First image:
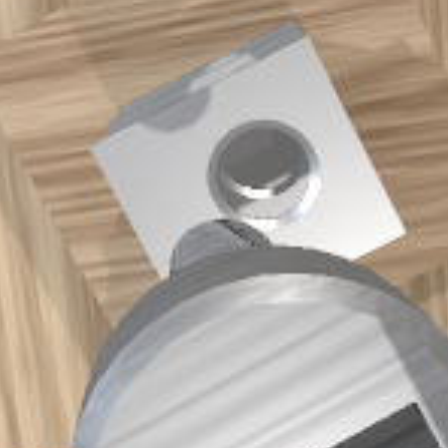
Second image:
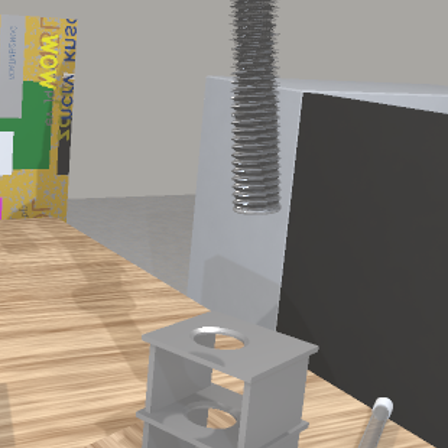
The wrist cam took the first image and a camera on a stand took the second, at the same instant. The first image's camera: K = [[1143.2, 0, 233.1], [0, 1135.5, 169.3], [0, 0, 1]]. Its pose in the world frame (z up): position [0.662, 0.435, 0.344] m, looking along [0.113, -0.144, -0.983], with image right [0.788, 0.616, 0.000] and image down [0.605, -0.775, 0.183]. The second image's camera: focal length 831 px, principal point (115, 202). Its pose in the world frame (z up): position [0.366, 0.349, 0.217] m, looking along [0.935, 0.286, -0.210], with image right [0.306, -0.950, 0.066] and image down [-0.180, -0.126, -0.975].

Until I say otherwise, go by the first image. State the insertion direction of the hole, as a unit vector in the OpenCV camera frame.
[0.00, -0.18, 0.98]
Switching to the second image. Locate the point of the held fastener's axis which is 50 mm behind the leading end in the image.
(255, 84)
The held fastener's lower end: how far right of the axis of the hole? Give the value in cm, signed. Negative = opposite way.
+0.99
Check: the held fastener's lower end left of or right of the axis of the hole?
Right
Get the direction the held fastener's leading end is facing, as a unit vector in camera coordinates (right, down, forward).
[0.04, 0.98, 0.19]
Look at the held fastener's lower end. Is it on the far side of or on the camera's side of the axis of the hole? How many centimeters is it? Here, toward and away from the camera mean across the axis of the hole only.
Camera's side, 0.41 cm
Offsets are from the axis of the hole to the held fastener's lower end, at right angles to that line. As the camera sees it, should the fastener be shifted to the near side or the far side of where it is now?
the far side
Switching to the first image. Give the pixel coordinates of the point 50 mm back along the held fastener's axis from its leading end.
(243, 337)
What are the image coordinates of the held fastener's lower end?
(223, 271)
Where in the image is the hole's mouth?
(263, 175)
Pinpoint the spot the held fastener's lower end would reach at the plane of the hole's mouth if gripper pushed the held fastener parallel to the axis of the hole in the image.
(225, 203)
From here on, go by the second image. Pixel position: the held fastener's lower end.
(256, 210)
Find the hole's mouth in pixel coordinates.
(219, 338)
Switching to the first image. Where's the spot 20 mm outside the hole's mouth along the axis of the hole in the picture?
(266, 192)
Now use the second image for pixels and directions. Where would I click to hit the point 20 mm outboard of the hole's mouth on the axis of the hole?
(223, 293)
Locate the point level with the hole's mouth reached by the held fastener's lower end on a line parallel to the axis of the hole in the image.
(242, 344)
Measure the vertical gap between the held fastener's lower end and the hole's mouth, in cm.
5.75 cm
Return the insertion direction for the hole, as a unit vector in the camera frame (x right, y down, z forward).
[-0.07, 0.98, 0.21]
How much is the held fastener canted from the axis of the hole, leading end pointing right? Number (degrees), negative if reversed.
+6
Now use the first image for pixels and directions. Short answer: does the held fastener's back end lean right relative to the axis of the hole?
Yes
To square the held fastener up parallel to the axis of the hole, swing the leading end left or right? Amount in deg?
Right, 4 degrees
